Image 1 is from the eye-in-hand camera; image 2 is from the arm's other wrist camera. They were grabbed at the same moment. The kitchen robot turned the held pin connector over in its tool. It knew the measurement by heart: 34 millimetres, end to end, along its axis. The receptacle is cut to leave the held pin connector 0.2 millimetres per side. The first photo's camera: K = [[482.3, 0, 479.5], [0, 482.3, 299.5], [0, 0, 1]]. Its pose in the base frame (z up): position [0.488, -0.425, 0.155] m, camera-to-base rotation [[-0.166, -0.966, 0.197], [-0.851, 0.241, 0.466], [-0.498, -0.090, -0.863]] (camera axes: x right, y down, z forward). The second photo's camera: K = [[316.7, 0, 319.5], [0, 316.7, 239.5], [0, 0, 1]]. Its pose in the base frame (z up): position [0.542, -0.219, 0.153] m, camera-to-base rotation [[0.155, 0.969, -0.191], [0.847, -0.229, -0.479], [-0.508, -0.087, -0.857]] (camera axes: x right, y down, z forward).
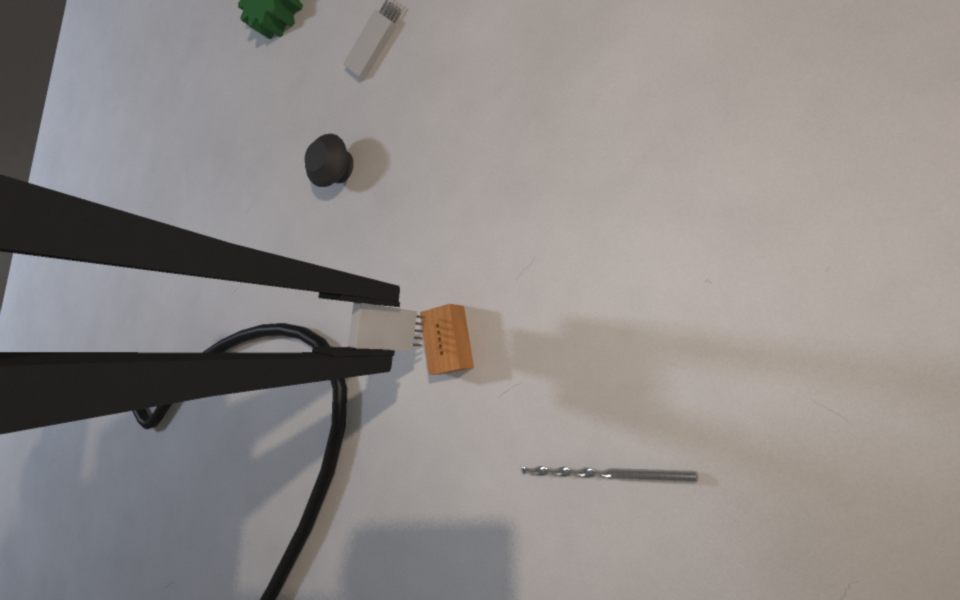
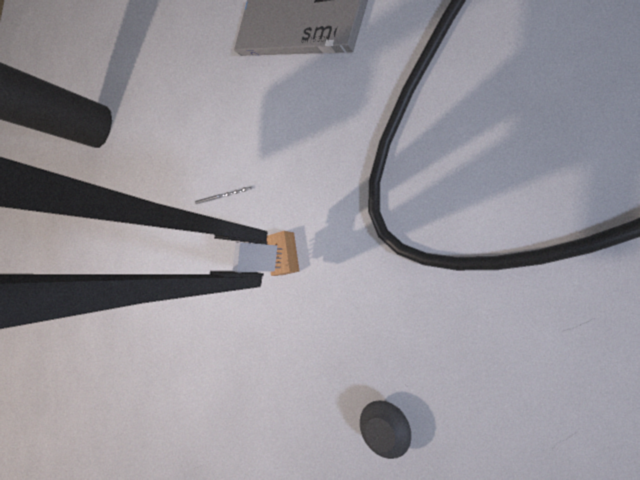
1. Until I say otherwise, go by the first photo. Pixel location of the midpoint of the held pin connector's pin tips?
(422, 331)

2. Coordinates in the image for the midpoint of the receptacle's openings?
(439, 339)

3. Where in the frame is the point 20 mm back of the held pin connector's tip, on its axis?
(385, 327)

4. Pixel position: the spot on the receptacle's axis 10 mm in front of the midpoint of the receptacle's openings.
(422, 339)

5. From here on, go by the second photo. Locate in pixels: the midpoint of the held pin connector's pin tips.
(281, 258)

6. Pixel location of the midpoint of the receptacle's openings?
(277, 253)

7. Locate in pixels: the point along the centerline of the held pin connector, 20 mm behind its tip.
(256, 257)

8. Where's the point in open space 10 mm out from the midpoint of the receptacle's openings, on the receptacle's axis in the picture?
(265, 252)

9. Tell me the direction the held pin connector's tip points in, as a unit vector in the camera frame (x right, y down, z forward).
[0.50, 0.07, 0.86]

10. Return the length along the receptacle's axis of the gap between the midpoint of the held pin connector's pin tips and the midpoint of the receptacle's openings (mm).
3.2

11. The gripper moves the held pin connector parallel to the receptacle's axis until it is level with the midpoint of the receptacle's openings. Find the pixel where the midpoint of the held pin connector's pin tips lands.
(284, 258)

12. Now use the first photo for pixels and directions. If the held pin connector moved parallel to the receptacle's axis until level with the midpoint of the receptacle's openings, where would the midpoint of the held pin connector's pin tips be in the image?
(427, 331)

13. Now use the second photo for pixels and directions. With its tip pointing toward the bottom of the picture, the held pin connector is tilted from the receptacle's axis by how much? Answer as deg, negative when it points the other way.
-1.2

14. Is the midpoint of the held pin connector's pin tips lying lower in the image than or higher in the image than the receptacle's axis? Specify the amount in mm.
2.6 mm lower

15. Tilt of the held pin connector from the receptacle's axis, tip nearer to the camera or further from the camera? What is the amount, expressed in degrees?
0.6° further

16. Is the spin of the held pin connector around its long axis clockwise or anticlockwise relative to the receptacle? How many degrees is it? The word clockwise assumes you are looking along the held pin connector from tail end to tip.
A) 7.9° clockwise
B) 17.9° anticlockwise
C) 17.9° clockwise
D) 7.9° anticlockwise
C

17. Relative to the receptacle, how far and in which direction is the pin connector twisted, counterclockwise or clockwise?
It's twisted 17.9° clockwise.

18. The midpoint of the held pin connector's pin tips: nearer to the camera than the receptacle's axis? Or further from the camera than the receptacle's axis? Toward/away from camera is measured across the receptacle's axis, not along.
Nearer

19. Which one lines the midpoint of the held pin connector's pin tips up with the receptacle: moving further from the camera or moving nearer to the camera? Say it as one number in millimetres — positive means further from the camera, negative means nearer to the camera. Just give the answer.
+5.4

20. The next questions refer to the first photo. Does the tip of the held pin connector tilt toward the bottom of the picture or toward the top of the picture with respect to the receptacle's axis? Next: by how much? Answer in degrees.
1.2° down
